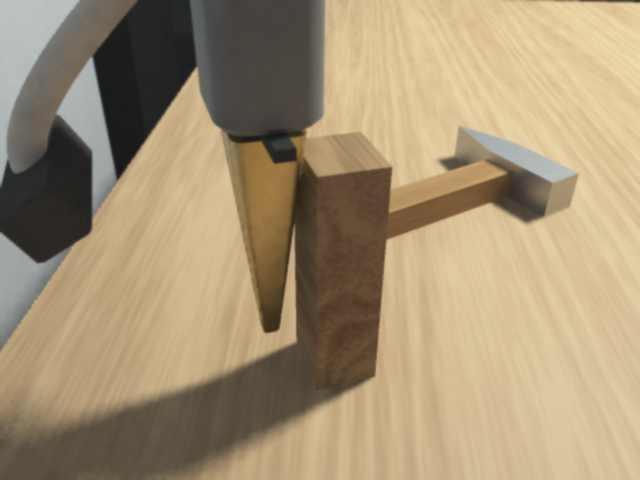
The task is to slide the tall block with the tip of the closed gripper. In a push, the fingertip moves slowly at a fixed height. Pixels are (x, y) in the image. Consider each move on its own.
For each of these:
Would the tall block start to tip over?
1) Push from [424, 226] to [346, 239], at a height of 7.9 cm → Yes
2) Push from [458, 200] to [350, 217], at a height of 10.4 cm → Yes
